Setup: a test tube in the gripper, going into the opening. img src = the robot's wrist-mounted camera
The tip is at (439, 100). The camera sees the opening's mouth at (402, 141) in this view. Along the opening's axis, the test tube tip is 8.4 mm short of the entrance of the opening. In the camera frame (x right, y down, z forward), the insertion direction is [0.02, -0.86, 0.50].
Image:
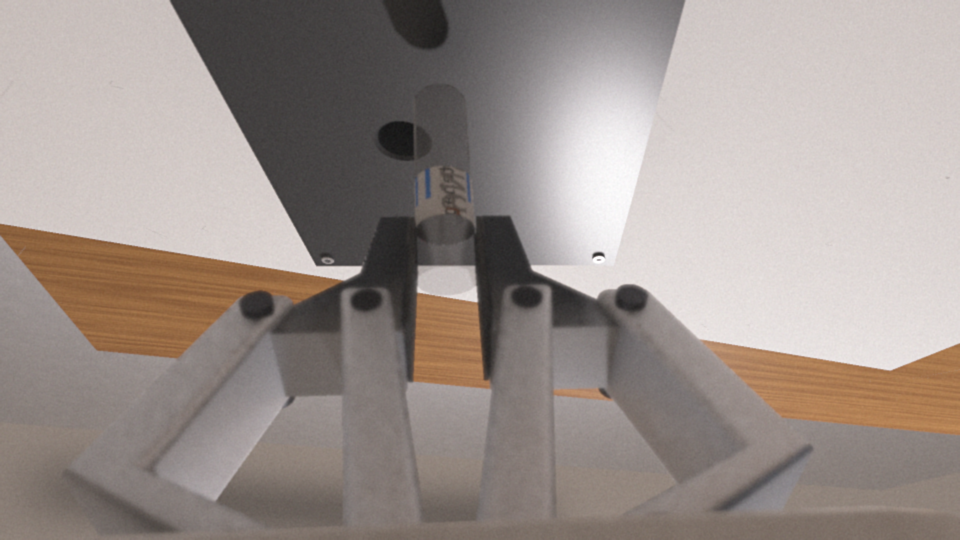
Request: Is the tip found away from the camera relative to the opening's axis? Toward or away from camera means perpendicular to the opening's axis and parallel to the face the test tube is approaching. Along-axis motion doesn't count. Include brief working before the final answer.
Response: Tip at (439, 100), opening at (402, 141)
Gap along the axis ≈ 8.4 mm
Pushed straight in, it lands at (441, 72)
Its miss has a component of 73.4 px toward the camera
Scale that way ≈ 3.12 px/mm
Offset = 73.4 / 3.12 = 23.5 mm
=> No

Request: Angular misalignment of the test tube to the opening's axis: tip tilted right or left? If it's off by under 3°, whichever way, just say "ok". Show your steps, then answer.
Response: Tip at (439, 100)
30 mm back along its center line: (445, 222)
If it were straight, that would be at (430, 219)
The difference has a component of 15.2 px right
At about 5.44 px/mm, that's 15.2 / 5.44 = 2.8 mm
Its rear end leans asin(2.8 / 30) = 5° that way, so its tip points left
=> Left

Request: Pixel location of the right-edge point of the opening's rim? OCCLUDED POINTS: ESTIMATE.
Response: (428, 144)

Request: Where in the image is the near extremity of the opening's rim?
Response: (404, 123)

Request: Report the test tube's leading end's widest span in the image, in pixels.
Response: 47 px

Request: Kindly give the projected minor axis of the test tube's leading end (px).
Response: 34 px

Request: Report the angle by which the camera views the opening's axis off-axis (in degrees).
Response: 49°

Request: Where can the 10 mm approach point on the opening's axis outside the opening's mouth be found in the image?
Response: (399, 173)

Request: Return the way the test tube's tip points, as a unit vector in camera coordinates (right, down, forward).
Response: [-0.06, -0.88, 0.47]
